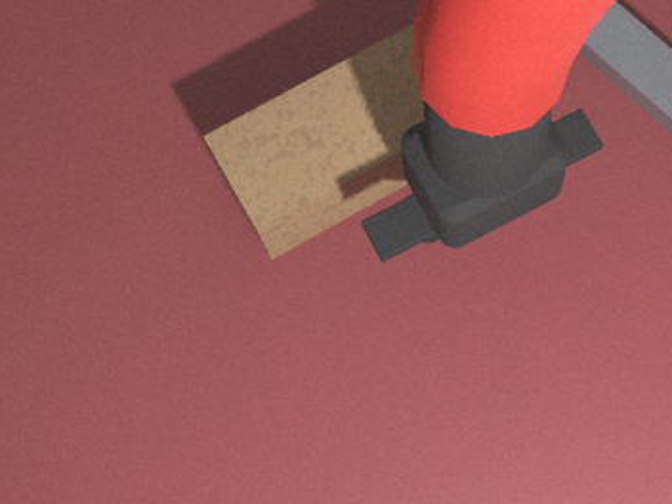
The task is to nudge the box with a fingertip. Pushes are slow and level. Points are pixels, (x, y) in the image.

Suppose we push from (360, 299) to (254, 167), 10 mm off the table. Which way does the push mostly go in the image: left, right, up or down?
up

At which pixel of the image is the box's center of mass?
(341, 143)

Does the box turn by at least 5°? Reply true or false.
true
